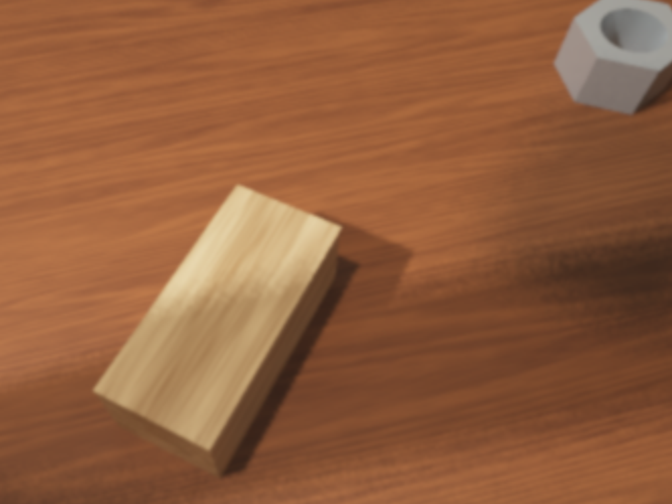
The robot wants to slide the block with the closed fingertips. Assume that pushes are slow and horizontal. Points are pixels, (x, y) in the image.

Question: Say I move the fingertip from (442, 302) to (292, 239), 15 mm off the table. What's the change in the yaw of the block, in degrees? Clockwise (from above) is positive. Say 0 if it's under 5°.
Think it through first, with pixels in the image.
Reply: In the image, it goes mostly left.
The center of mass is at (228, 327).
The push's line passes above the center of mass.
Pushing left, above the center of mass, turns it counterclockwise.
Answer: -22
